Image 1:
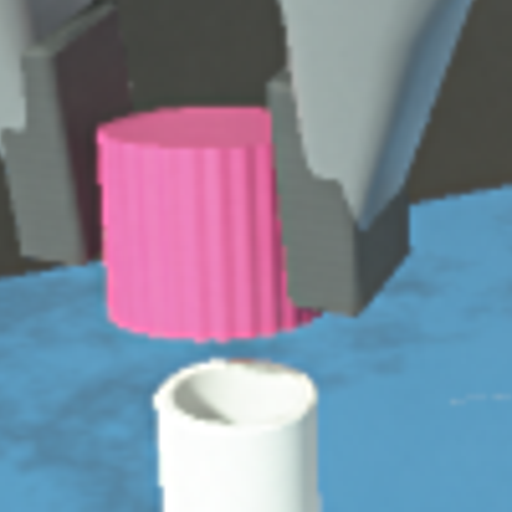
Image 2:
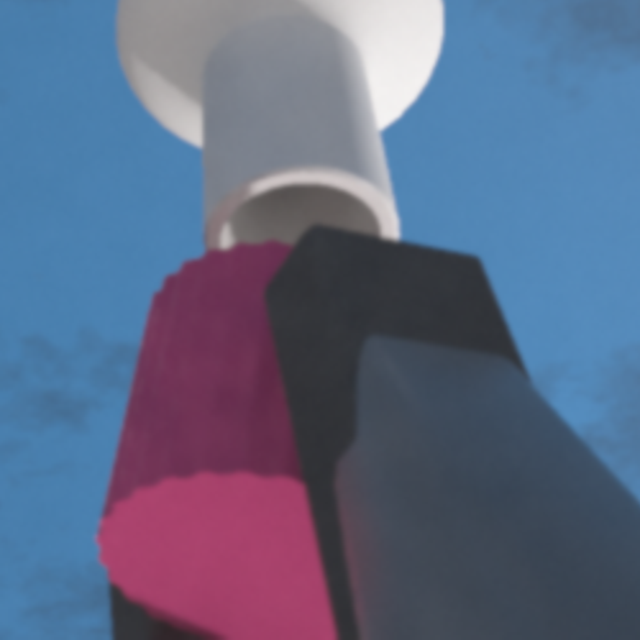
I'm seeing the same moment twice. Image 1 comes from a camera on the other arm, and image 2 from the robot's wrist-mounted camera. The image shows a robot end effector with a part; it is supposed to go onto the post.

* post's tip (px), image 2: x=301, y=240
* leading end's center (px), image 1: x=219, y=307
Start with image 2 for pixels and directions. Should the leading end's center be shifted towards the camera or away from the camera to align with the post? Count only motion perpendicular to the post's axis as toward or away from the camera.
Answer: towards
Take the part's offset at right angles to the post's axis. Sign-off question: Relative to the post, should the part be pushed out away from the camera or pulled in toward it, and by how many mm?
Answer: In toward the camera, 1 mm
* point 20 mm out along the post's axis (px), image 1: x=227, y=188
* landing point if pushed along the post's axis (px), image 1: x=222, y=385
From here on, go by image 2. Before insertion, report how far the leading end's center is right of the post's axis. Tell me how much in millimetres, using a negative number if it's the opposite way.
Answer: -2
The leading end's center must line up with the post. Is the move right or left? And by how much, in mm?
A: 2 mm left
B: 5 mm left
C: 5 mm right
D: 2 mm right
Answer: D
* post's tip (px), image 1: x=236, y=393
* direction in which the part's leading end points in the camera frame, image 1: [0.01, 0.94, 0.34]
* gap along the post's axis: 8 mm
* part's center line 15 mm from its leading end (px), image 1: x=212, y=144
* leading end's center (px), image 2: x=286, y=338
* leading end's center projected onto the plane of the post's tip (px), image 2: x=279, y=253
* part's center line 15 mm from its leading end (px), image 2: x=266, y=546
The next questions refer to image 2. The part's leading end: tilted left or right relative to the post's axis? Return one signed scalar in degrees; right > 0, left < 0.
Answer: 9
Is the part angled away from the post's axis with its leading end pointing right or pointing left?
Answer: right
